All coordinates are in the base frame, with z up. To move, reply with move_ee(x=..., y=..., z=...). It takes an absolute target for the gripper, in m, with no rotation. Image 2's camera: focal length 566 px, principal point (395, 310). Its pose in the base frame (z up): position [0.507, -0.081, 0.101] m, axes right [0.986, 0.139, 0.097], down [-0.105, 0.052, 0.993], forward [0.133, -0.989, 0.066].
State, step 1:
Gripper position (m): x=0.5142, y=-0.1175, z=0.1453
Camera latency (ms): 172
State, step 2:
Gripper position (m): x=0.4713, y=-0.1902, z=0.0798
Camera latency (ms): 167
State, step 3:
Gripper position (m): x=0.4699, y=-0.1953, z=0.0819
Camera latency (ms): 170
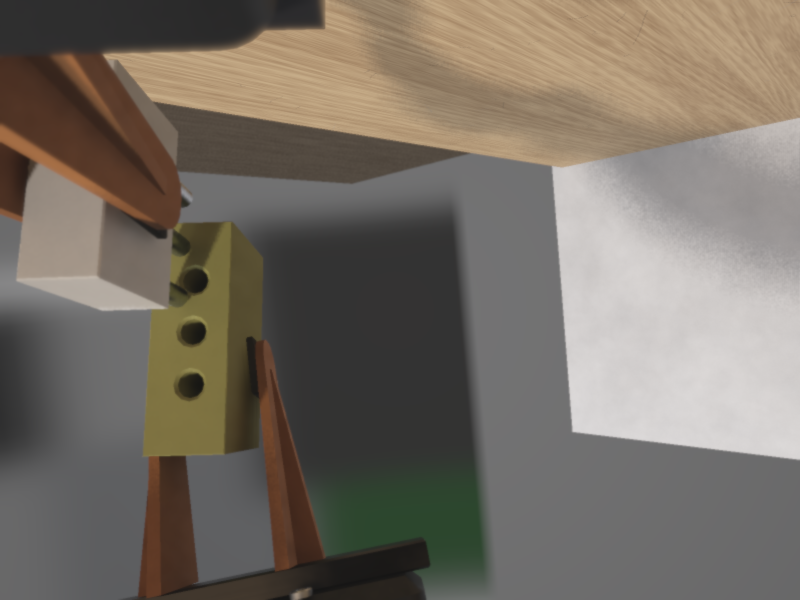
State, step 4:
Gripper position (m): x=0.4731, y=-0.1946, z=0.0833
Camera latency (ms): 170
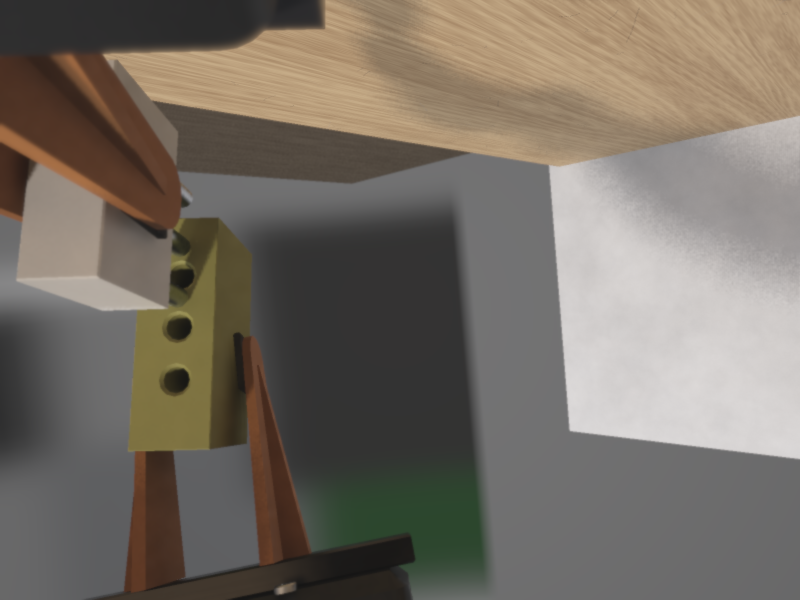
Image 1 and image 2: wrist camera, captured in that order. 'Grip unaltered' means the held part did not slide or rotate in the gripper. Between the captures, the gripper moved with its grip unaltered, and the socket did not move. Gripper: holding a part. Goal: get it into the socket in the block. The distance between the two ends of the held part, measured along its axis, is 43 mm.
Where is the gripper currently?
x=0.4731, y=-0.1946, z=0.0833
